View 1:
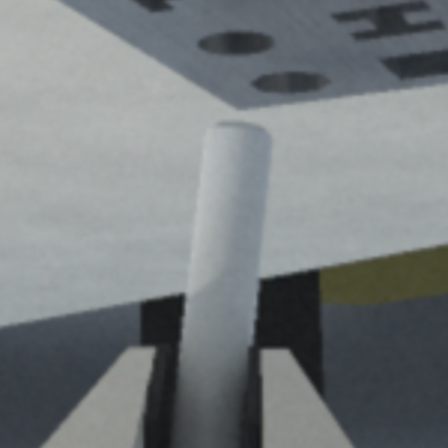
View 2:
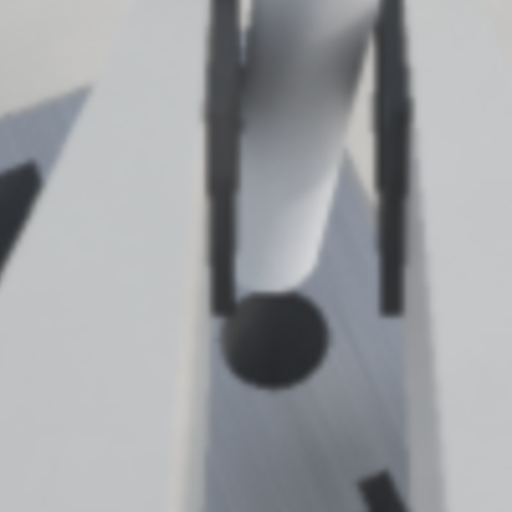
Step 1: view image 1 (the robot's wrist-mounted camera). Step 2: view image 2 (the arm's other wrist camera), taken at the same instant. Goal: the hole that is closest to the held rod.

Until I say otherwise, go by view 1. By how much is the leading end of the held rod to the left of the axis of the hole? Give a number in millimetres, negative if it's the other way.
-0.2
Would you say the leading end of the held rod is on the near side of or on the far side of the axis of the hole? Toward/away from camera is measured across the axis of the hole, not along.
far side
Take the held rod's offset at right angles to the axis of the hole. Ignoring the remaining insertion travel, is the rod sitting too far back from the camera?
Yes.
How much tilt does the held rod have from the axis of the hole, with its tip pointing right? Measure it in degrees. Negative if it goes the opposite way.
8
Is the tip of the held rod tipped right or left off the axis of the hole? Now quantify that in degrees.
right, 8°
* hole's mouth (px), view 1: (237, 43)
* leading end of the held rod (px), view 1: (240, 127)
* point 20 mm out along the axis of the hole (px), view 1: (241, 208)
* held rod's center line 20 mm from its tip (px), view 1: (222, 290)
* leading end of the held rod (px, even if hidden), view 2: (266, 251)
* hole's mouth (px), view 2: (274, 338)
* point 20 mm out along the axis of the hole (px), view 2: (260, 247)
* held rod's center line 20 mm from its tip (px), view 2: (287, 145)
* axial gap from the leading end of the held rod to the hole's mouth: 9.3 mm
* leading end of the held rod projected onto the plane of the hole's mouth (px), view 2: (272, 293)
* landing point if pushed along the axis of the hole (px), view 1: (238, 54)
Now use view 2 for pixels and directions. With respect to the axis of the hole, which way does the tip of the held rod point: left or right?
left
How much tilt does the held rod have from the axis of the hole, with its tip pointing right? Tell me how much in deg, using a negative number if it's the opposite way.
-7
